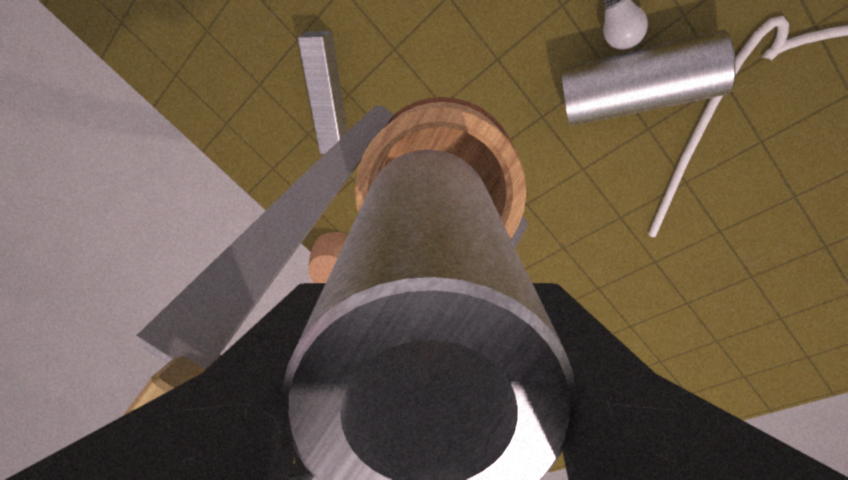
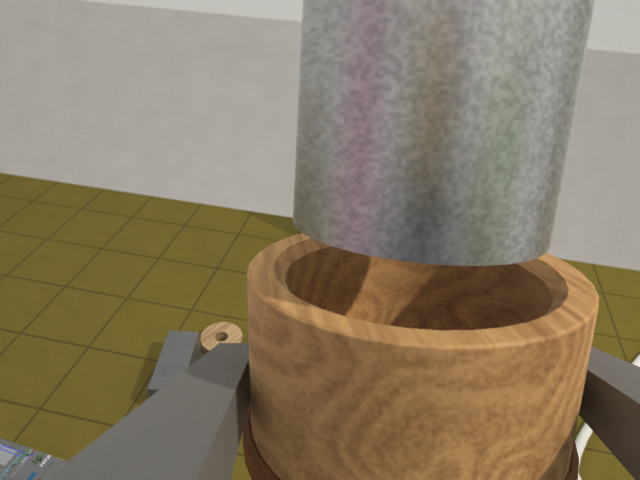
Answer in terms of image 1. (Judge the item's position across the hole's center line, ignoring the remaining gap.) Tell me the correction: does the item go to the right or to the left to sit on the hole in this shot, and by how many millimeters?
To the right, 3.6 millimeters
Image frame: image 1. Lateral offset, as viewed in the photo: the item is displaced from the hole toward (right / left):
Left
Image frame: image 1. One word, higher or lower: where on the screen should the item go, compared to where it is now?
higher
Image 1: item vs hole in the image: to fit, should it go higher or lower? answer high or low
high
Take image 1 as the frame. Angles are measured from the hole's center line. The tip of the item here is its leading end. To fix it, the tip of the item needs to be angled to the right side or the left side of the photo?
It needs to be angled to the right side.
